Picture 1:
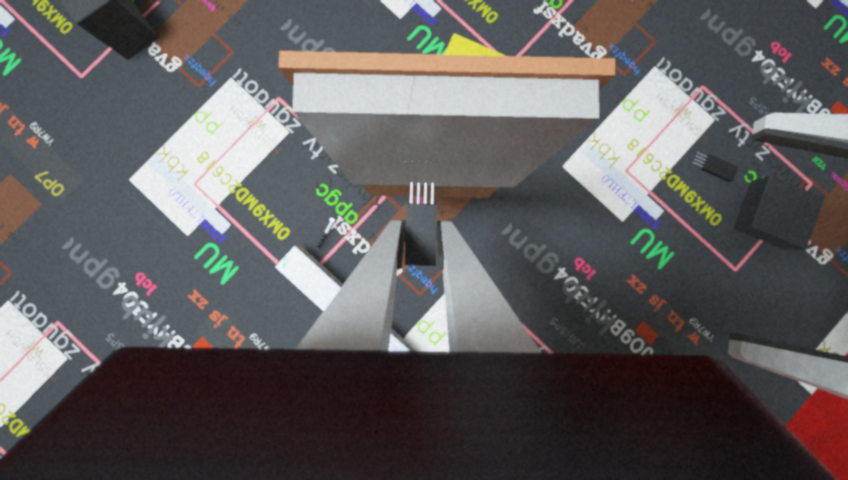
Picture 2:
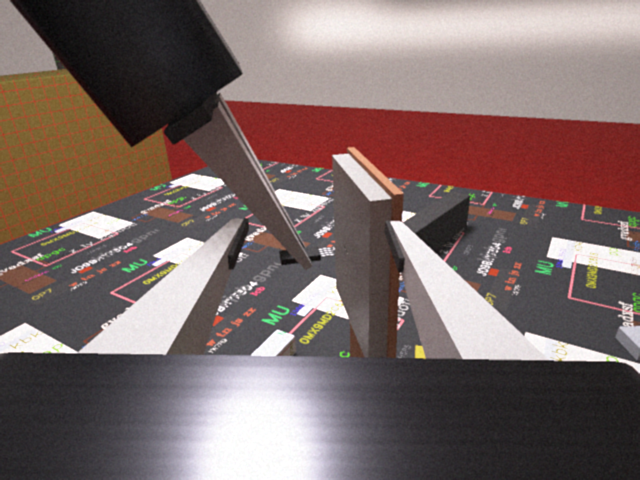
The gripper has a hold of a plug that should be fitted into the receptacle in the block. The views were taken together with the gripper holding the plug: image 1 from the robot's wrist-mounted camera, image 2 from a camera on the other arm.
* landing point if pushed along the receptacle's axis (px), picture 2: (346, 249)
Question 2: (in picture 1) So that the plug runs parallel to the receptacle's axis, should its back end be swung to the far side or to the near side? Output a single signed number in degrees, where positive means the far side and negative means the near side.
0
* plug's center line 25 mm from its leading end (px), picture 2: (288, 256)
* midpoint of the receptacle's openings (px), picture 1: (414, 161)
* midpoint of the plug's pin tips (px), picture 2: (332, 251)
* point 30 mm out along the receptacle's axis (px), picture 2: (294, 256)
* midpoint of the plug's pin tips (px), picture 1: (422, 183)
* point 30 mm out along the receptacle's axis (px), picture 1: (412, 242)
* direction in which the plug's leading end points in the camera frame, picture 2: [0.98, -0.11, 0.14]
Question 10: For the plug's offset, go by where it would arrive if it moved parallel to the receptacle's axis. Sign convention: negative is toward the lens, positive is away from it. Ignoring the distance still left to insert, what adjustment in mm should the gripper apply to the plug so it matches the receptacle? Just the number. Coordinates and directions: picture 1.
1.4
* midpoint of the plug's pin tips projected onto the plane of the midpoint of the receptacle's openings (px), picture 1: (422, 160)
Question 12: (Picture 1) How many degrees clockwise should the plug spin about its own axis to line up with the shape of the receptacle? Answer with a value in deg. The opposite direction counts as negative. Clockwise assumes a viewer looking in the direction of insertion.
0
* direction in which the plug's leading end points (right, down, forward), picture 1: [0.03, -1.00, 0.06]
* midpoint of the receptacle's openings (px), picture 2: (345, 249)
